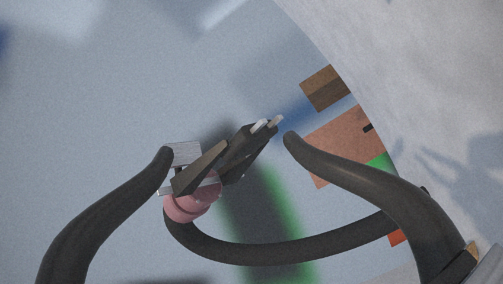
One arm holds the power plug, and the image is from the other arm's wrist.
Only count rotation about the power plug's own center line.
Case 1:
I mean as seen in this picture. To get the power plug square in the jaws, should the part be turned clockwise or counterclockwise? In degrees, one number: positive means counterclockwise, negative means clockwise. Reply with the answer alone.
-9
